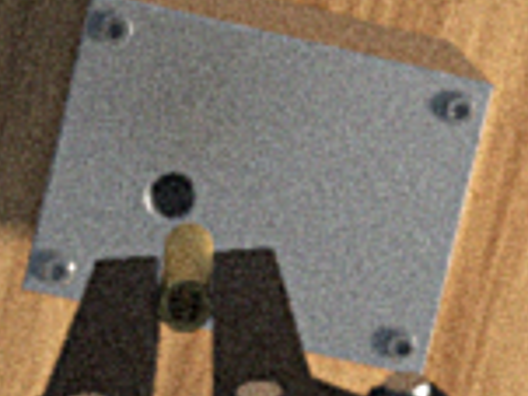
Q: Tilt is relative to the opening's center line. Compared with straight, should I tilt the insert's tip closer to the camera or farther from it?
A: Closer to the camera.
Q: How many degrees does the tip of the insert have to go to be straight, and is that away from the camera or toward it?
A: 2°, toward the camera
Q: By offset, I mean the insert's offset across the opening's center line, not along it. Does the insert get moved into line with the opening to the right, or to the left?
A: left
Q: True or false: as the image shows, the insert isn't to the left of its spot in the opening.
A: True
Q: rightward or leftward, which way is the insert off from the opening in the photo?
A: rightward
